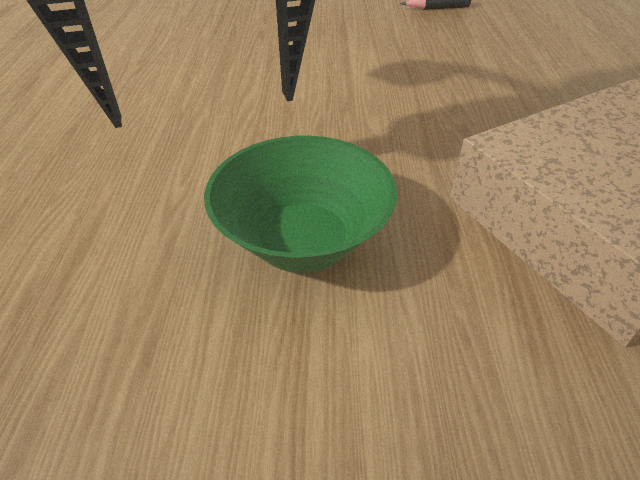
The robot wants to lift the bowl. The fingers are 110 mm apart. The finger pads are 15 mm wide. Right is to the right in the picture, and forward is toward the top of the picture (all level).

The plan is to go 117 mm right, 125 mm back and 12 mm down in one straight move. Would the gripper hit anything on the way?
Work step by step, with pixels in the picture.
Path of the gripper's tip: (205, 108) to (398, 252)
Height above the table: 62 mm to 50 mm
Nothing is in the way.
Answer: No.
